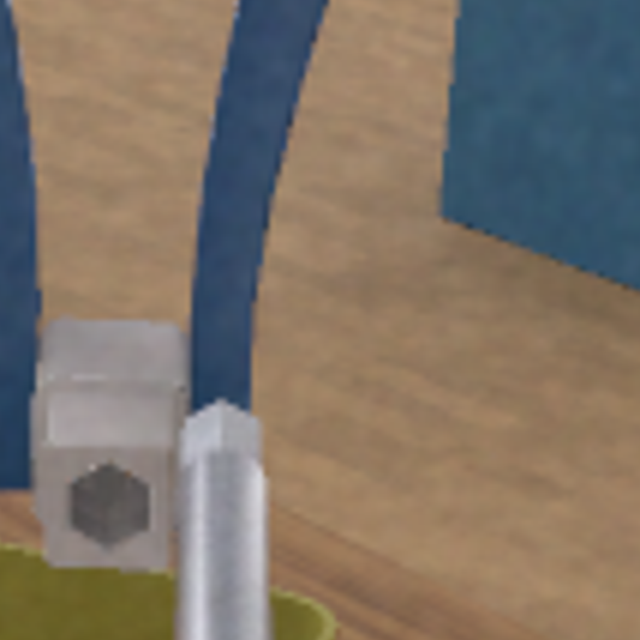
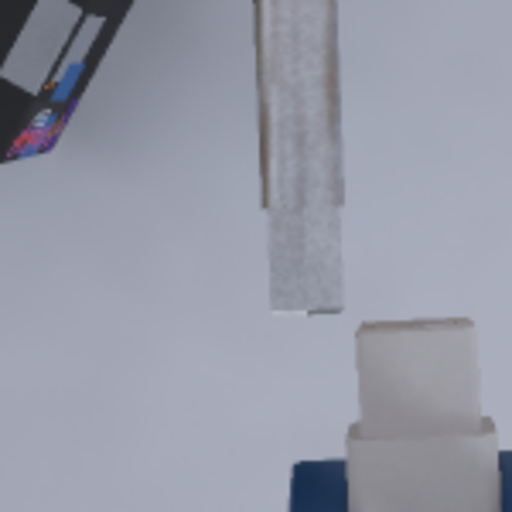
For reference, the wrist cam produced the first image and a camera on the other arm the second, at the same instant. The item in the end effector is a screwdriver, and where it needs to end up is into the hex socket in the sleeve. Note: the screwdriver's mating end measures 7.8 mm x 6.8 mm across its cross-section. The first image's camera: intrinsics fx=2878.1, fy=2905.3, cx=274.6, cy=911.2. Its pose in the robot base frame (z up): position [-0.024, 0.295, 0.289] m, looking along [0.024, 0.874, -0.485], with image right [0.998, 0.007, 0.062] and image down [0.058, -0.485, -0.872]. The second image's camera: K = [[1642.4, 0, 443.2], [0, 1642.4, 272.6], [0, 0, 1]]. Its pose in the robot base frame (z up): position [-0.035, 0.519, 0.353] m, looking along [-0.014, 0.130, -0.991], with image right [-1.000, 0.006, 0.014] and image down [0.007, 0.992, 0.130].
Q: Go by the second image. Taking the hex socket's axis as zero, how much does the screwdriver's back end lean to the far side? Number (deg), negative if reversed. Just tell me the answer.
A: 0.8
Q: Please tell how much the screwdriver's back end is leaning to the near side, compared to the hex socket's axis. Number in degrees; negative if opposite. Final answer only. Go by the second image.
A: -0.8
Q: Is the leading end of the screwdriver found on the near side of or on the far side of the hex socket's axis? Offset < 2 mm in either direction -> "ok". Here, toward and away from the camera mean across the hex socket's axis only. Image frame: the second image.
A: Near side
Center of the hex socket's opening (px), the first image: [108, 508]
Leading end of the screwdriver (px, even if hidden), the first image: [222, 436]
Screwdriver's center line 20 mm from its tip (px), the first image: [222, 545]
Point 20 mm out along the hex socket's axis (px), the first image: [103, 615]
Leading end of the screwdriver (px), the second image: [307, 313]
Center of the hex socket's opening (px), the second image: [415, 323]
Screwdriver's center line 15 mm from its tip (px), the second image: [301, 154]
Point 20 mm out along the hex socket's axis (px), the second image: [406, 121]
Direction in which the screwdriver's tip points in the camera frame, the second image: [0.04, 1.00, 0.01]
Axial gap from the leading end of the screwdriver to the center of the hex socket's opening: 1.8 mm
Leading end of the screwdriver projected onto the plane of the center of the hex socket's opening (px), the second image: [308, 333]
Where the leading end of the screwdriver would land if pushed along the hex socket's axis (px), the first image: [222, 427]
